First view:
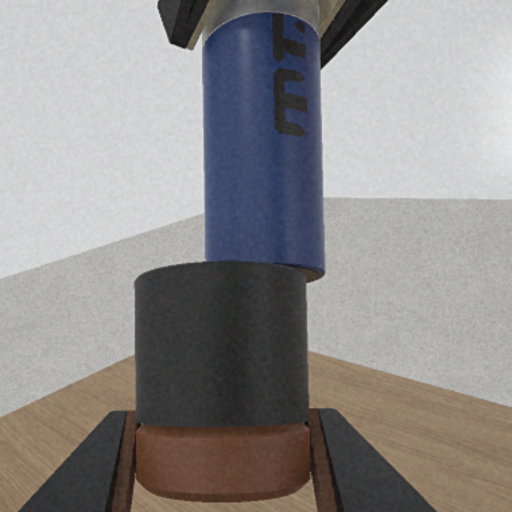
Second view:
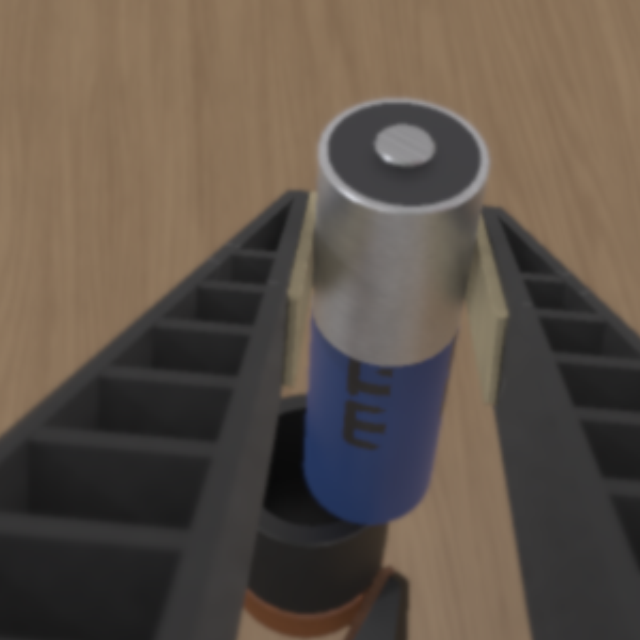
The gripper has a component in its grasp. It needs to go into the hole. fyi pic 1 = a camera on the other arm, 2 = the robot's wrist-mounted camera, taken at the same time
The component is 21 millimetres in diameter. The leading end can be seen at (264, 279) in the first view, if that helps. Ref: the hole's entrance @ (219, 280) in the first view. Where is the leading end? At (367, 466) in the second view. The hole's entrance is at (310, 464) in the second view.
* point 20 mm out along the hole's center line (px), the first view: (218, 162)
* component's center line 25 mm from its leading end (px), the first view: (261, 140)
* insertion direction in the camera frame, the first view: [0.01, 1.00, -0.04]
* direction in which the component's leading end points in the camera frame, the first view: [0.02, 1.00, -0.04]
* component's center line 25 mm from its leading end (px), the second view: (378, 374)
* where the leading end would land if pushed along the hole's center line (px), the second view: (367, 469)
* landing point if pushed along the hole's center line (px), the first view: (264, 284)
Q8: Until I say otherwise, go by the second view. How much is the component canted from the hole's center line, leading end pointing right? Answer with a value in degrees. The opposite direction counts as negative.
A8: 0
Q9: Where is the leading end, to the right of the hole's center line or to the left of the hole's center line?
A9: right
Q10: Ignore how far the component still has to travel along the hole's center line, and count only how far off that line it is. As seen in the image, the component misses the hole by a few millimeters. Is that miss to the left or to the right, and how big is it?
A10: To the right, 9.4 mm
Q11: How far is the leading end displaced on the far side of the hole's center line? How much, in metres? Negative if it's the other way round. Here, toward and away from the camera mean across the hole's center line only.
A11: 0.0000
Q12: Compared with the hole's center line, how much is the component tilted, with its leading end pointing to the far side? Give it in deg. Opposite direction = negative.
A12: 0
